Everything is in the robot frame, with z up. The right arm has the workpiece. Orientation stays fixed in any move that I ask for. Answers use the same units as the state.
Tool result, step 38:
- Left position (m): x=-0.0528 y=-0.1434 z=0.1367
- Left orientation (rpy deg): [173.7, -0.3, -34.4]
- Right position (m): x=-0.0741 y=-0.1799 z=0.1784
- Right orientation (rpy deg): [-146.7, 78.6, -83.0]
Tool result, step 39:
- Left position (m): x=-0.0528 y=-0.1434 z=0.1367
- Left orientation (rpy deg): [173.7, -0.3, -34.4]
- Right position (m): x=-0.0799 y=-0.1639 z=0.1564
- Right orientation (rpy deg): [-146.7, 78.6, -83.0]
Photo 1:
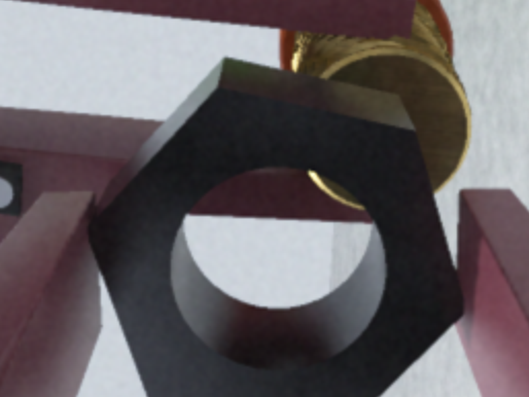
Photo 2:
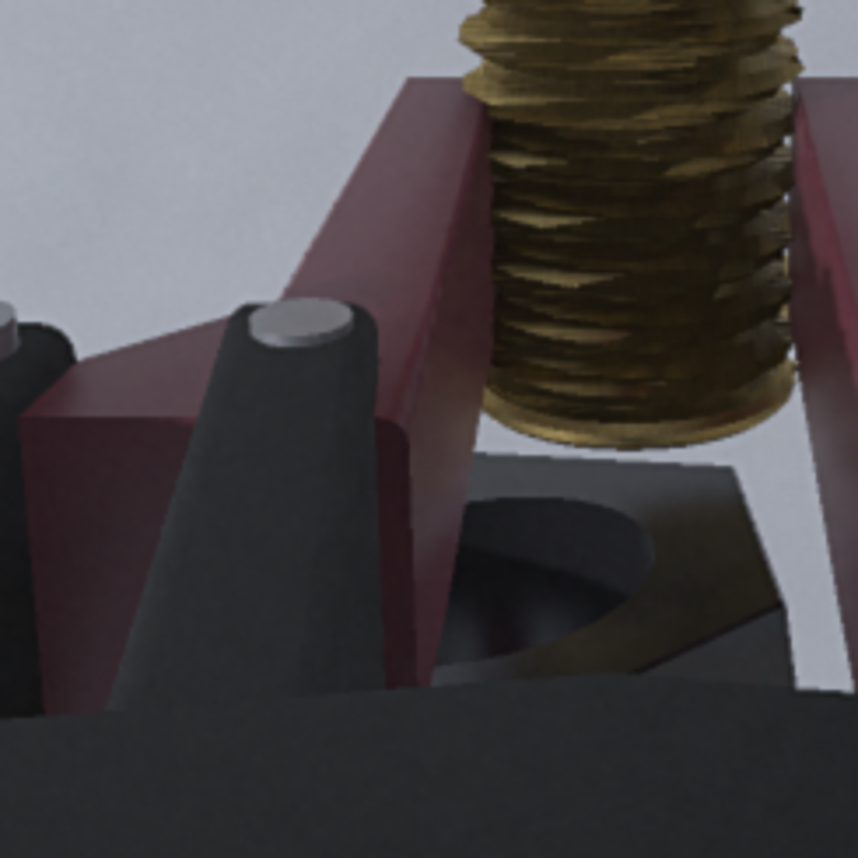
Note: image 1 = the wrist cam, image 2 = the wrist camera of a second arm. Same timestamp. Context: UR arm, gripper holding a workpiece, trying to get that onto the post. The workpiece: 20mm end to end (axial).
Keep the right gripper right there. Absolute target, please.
x=-0.0799 y=-0.1639 z=0.1564
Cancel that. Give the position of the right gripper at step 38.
x=-0.0741 y=-0.1799 z=0.1784
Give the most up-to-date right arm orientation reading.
[-146.7, 78.6, -83.0]
